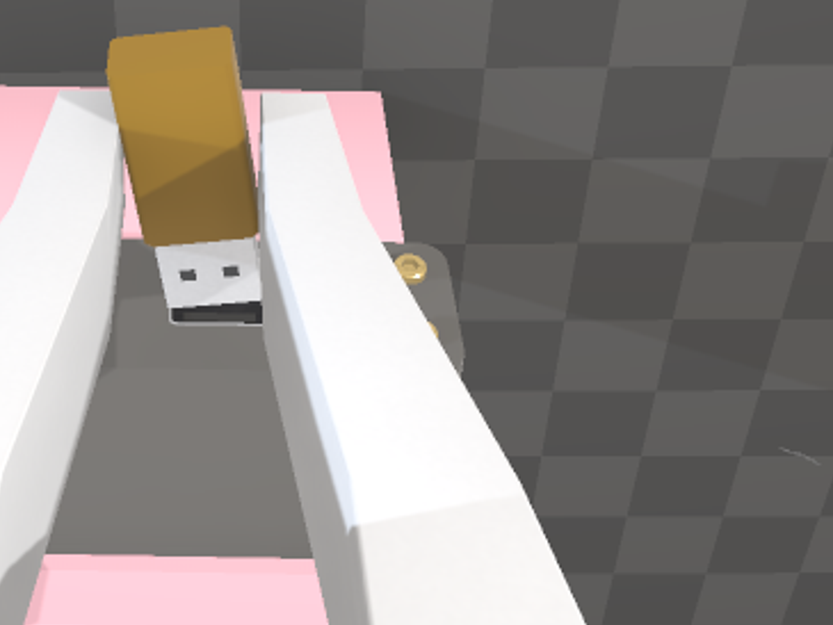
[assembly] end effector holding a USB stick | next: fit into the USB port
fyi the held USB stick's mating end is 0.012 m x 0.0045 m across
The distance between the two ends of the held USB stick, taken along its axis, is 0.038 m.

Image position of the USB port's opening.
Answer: (219, 307)
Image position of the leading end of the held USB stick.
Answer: (215, 292)
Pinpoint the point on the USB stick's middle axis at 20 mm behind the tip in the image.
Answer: (193, 173)
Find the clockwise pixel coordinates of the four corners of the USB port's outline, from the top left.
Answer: (172, 291), (266, 293), (267, 323), (170, 322)
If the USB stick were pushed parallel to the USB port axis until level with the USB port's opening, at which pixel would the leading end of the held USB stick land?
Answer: (214, 345)
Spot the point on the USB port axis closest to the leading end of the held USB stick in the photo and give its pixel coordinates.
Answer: (220, 254)
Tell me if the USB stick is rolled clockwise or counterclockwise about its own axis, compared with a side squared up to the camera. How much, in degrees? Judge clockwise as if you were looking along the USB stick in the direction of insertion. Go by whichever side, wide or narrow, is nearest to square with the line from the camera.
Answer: 9° clockwise
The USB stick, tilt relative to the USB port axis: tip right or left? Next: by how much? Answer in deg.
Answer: 9° right
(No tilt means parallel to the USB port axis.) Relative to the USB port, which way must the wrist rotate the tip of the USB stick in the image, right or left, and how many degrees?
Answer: Left, 9 degrees
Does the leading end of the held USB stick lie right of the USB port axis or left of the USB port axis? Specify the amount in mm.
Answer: 0.5 mm left
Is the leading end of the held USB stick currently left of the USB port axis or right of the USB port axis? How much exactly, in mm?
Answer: 0.5 mm left
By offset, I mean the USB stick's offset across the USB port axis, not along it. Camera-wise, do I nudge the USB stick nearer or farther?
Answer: farther
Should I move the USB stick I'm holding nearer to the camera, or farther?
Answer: I should move it farther.
